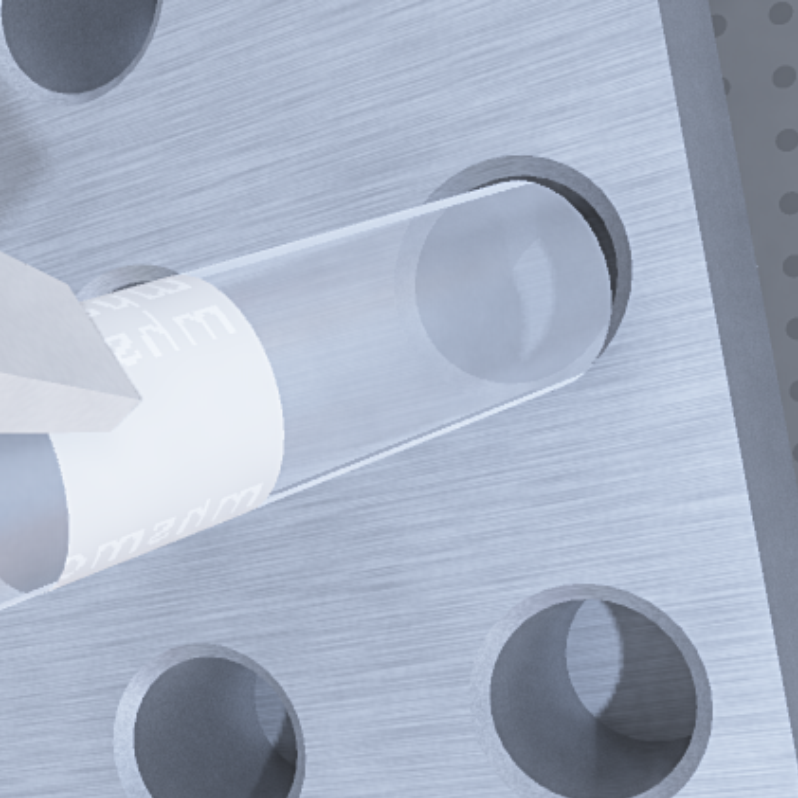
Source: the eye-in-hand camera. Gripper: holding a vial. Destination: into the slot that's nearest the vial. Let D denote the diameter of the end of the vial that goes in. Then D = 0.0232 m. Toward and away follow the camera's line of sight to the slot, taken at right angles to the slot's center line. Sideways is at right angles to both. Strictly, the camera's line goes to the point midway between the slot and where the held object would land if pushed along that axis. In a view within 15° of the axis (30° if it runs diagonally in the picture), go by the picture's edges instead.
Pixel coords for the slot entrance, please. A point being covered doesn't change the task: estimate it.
(508, 278)

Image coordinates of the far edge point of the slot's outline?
(416, 247)

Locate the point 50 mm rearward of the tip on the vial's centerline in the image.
(170, 408)

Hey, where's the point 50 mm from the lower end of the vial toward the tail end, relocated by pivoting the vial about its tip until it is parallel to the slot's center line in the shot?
(377, 232)

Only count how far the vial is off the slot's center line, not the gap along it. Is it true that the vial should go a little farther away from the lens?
Yes

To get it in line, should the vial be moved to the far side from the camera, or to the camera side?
To the far side from the camera, 4.7 mm.

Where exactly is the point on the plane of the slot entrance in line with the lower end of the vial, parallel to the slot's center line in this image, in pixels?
(547, 290)

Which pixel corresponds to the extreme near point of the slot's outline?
(606, 311)

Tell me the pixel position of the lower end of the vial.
(532, 285)

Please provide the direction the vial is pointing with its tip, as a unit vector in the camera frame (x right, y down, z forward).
[0.79, -0.33, 0.52]

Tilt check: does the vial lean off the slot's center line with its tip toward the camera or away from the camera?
toward
